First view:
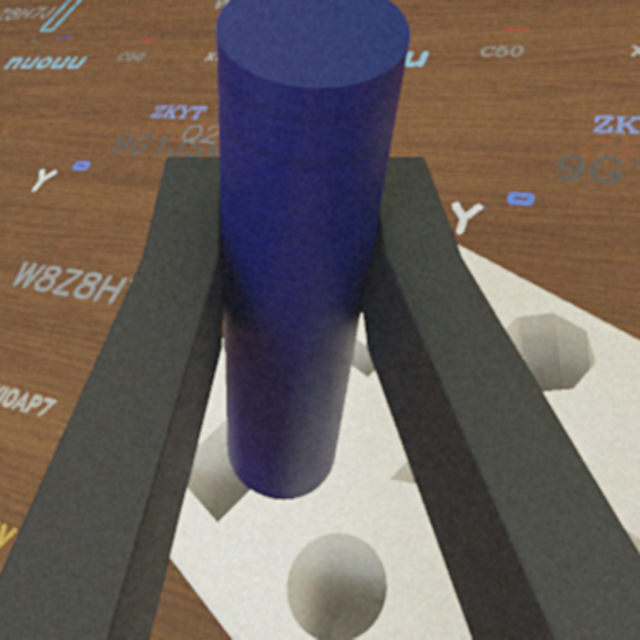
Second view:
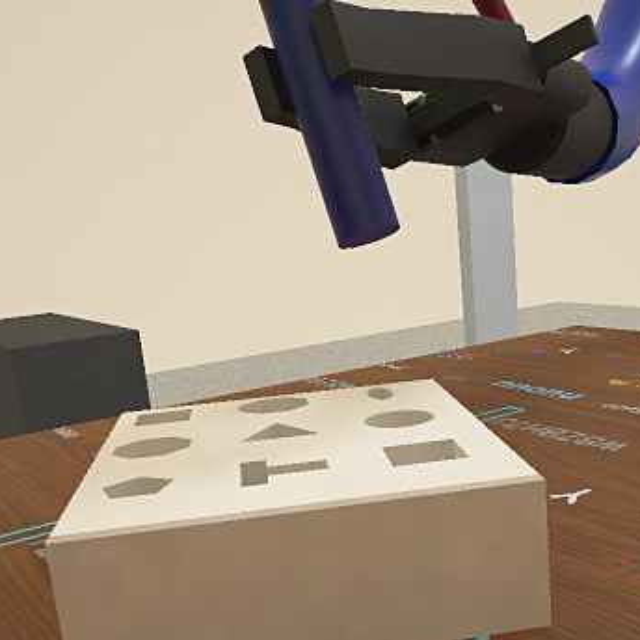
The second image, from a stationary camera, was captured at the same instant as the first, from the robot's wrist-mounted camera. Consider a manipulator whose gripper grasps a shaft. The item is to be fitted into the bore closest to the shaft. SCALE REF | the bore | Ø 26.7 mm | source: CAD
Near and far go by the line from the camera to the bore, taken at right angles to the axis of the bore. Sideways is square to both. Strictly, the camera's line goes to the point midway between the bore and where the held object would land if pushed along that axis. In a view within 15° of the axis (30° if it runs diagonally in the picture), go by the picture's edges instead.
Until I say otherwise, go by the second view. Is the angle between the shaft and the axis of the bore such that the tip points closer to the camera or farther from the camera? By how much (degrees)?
closer, 13°
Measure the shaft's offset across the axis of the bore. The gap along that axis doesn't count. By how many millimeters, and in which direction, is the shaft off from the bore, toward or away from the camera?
0.8 mm away from the camera
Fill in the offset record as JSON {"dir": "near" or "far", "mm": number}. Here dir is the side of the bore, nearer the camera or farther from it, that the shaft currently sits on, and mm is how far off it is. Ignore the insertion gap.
{"dir": "far", "mm": 0.8}
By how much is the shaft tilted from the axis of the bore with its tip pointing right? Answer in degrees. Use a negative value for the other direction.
13
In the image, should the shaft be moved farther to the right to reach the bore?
Yes
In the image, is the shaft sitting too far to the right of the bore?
No
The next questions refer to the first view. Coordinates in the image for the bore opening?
[335, 585]
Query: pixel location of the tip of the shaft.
[281, 445]
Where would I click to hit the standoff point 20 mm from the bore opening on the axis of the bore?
[316, 552]
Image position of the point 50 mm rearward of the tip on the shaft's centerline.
[291, 304]
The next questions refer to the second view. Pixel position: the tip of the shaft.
[369, 237]
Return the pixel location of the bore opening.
[399, 418]
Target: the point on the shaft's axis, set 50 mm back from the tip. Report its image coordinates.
[325, 99]
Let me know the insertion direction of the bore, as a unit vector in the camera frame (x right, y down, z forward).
[0.08, 0.96, 0.26]
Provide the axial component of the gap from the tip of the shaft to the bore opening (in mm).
65.9 mm
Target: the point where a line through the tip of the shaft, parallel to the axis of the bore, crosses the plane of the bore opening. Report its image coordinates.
[385, 419]
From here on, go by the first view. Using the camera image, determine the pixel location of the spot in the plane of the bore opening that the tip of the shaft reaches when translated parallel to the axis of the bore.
[353, 574]
